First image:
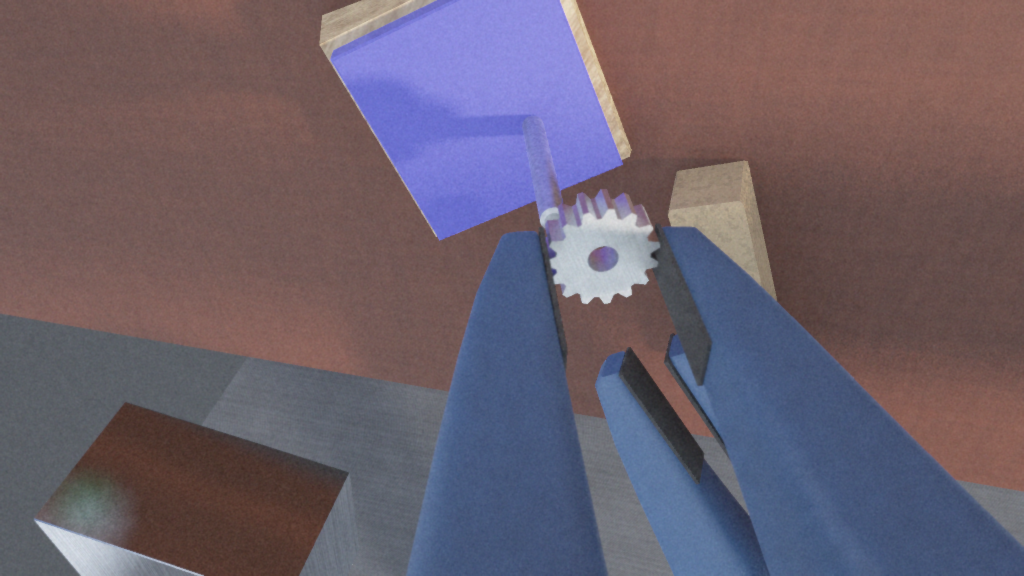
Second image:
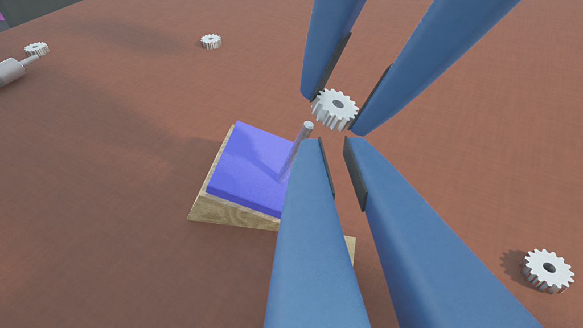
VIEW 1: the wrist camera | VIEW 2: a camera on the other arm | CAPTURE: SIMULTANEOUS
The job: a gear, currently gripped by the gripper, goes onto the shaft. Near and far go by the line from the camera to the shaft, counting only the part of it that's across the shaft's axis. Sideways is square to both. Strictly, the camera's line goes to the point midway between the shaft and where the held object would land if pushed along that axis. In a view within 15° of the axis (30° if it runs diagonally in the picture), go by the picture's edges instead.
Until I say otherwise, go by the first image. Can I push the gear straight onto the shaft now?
Not yet. Move the gear 7.3 mm left. Then guide it straight on.
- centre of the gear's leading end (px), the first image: (596, 237)
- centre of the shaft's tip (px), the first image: (553, 221)
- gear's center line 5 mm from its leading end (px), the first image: (601, 252)
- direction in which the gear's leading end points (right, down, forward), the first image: [-0.08, -0.60, 0.79]
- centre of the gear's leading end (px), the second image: (331, 115)
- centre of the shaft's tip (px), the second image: (309, 123)
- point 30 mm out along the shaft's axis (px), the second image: (335, 74)
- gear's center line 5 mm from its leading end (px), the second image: (336, 107)
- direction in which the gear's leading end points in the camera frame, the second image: [-0.34, 0.62, 0.71]
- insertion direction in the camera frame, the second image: [-0.33, 0.63, 0.71]
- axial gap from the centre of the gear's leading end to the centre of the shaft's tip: 10.1 mm
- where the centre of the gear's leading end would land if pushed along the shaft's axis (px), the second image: (323, 130)
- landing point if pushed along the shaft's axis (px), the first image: (588, 210)
